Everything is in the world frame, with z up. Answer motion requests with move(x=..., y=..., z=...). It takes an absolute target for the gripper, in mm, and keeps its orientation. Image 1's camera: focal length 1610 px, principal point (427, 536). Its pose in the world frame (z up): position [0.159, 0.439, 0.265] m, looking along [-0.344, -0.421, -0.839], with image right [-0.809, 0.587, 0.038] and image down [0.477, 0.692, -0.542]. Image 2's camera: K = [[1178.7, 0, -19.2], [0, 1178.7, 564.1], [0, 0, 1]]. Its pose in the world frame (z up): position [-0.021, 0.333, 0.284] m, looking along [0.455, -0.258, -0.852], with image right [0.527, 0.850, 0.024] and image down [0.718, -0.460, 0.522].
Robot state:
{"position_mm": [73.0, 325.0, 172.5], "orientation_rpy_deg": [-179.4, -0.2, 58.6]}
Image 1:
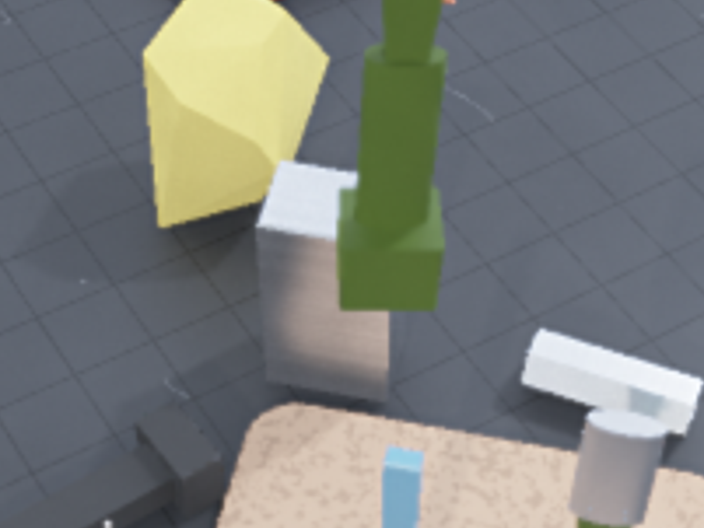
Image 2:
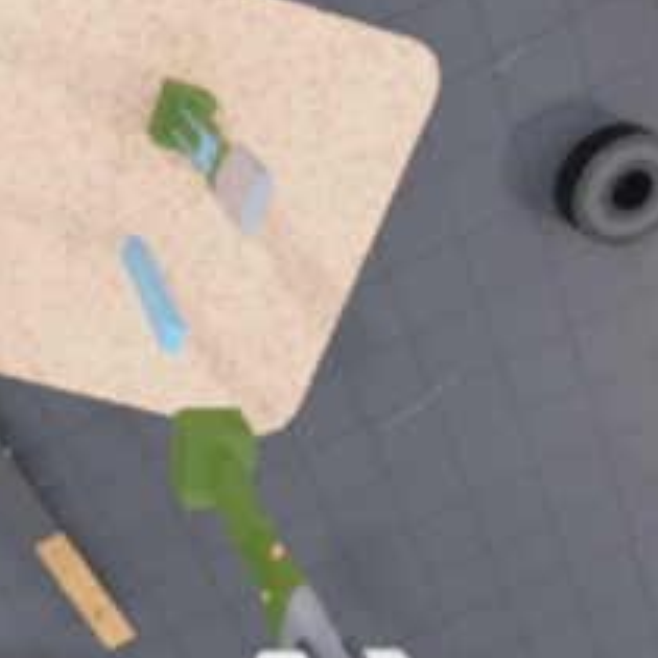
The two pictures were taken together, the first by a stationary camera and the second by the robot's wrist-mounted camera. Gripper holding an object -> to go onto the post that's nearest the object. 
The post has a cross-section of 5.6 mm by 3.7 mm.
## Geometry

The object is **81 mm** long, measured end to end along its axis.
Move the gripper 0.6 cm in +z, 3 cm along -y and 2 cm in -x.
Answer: move(x=53.0, y=295.0, z=178.5)

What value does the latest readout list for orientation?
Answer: [-179.4, -0.2, 58.6]

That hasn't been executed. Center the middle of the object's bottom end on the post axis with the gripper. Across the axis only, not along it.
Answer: move(x=70.8, y=327.6, z=172.5)
